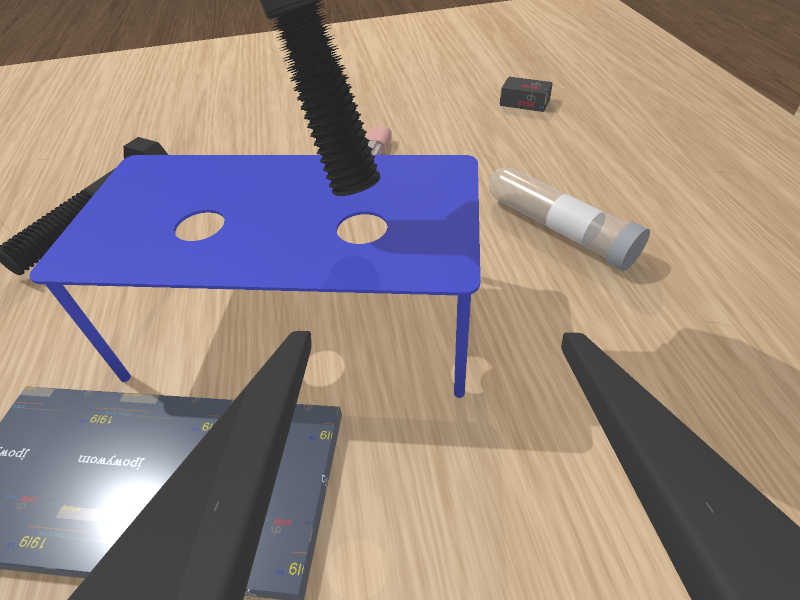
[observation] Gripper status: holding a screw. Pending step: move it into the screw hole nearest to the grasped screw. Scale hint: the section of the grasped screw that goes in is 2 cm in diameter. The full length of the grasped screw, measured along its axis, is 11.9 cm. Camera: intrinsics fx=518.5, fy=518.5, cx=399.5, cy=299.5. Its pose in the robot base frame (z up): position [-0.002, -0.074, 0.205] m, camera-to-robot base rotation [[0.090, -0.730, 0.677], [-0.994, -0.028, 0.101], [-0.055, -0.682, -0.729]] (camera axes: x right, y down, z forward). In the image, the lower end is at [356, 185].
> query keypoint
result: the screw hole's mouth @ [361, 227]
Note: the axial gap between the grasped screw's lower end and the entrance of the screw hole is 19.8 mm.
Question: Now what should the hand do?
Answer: Swing the screw's rear end 11 degrees to the right and 18 degrees nearer to the camera, pivoting on its lower end. Then guide it straight in.
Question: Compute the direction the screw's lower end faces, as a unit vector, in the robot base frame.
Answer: [-0.25, -0.26, -0.93]
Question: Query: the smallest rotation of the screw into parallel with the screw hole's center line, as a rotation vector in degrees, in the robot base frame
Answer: [15, -15, 0]
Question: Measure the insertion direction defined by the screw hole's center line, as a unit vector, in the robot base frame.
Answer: [0.00, 0.00, -1.00]
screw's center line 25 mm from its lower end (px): [333, 120]
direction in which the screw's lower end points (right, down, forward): [0.28, 0.83, 0.49]
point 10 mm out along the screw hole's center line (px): [359, 207]
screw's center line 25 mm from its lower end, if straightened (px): [348, 124]
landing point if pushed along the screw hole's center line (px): [362, 227]
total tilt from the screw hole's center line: 21 degrees
